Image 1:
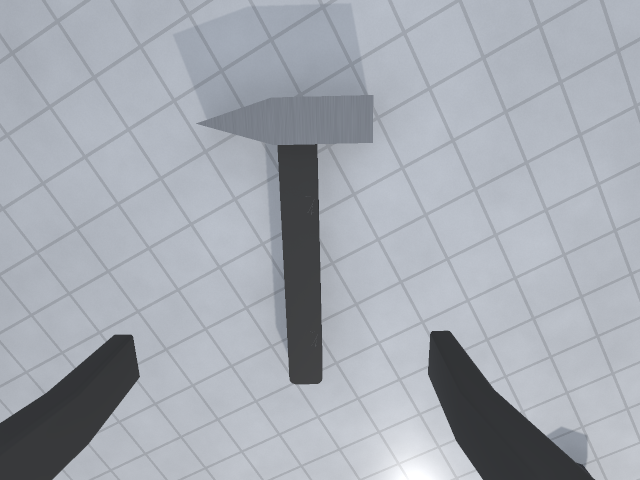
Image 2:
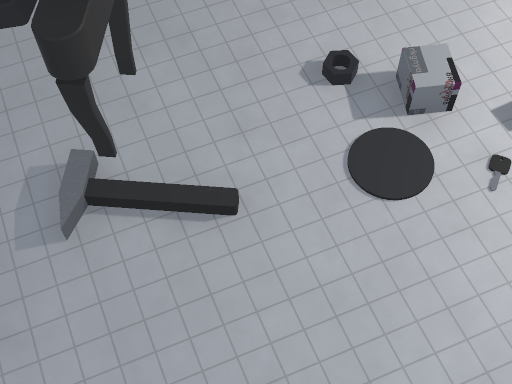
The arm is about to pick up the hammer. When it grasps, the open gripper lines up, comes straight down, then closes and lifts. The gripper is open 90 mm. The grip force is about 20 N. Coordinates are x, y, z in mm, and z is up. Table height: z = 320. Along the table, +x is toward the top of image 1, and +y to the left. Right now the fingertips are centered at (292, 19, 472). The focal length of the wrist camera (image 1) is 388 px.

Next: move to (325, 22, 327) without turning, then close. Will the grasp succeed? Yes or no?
Yes

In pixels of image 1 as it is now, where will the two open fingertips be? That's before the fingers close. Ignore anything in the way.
(231, 186) and (370, 183)

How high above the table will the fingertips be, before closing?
7 mm

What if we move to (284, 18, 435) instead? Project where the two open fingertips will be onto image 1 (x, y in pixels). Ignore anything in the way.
(185, 321) and (406, 318)

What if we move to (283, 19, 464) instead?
(150, 365) and (419, 363)

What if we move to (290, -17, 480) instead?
(247, 378) and (561, 375)
